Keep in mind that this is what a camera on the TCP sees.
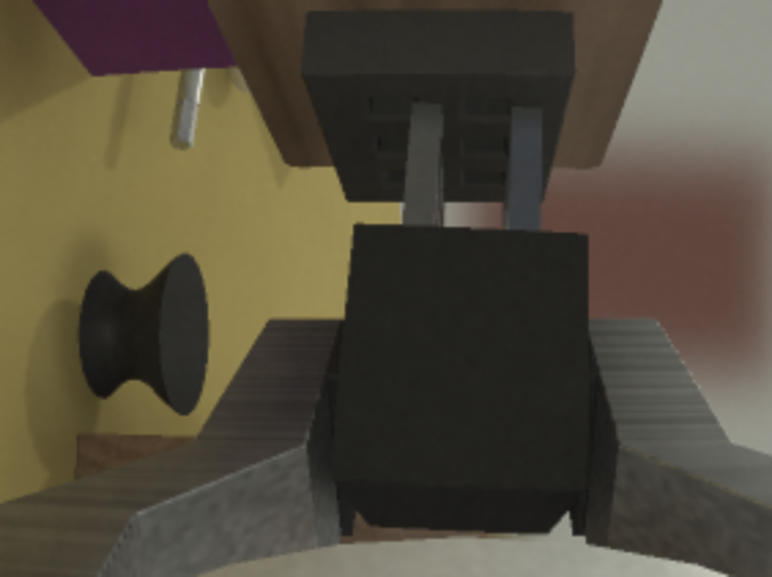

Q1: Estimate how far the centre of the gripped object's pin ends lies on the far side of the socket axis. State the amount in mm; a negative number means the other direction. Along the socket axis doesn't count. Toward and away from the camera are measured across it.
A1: -3.2
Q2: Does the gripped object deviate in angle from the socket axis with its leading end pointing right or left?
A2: right
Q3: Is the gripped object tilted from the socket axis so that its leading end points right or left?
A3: right
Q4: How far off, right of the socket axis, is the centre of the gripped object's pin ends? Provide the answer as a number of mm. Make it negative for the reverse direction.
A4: +4.6
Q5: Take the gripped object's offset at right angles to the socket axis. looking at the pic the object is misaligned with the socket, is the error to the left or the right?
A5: to the right
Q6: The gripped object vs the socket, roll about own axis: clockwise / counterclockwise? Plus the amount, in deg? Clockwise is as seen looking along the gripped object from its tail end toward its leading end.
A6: 0°
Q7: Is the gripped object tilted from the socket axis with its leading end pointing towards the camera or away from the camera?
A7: away
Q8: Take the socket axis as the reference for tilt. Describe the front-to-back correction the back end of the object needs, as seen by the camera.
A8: Leaning away from the camera
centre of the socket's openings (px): (441, 148)
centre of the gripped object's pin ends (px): (475, 162)
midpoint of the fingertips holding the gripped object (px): (462, 398)
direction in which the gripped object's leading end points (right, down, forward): [0.05, -0.95, 0.30]
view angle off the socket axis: 66°
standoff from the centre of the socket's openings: 3.5 mm
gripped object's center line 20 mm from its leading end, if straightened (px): (474, 307)
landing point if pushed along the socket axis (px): (475, 139)
